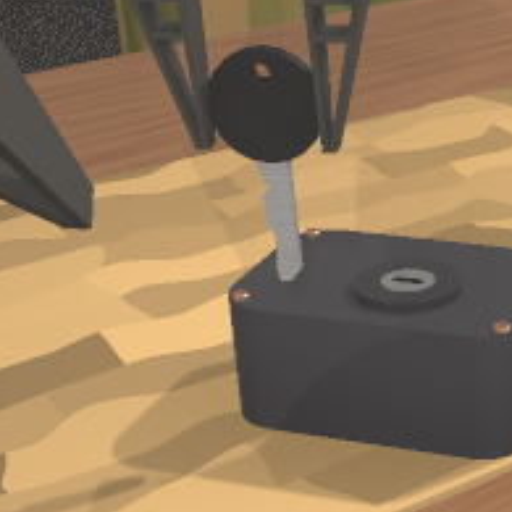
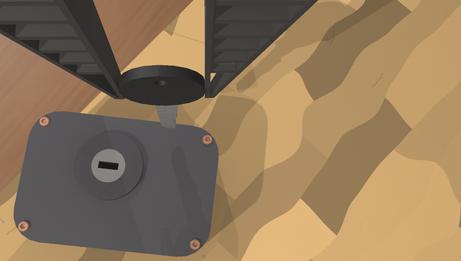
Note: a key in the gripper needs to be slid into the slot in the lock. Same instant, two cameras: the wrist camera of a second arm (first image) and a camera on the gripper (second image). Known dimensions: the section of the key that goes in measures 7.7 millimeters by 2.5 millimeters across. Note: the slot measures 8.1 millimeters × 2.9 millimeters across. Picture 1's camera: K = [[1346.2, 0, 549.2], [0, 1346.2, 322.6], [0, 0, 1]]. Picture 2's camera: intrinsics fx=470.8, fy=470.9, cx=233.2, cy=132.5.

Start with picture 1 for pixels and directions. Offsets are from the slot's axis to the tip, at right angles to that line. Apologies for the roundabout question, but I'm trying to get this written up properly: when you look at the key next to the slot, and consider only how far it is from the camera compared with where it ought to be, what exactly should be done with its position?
Move it farther from the camera
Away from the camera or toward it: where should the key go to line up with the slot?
Away from it
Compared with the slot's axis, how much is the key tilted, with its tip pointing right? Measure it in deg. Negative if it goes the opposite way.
1
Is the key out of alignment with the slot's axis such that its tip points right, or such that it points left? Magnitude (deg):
Right, 1°
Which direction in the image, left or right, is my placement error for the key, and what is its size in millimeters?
Left, 29.5 mm
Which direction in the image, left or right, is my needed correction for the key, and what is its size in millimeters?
Right, 29.5 mm
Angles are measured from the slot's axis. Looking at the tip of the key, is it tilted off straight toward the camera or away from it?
Away
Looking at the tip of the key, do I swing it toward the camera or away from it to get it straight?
Toward
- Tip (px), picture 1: (287, 278)
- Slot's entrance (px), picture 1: (408, 280)
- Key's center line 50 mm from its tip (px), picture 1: (263, 80)
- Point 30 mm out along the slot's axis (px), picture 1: (402, 167)
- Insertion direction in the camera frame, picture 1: [0.00, 0.90, 0.44]
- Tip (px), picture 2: (171, 125)
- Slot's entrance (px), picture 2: (108, 165)
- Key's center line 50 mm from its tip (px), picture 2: (161, 80)
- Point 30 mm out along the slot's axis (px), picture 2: (90, 152)
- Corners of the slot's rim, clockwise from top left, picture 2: (99, 161), (118, 163), (117, 170), (97, 167)
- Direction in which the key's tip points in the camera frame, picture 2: [-0.06, 0.26, 0.96]
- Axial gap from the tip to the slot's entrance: 0.0056 m
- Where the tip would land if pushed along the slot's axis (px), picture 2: (172, 128)
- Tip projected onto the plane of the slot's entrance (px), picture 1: (289, 299)
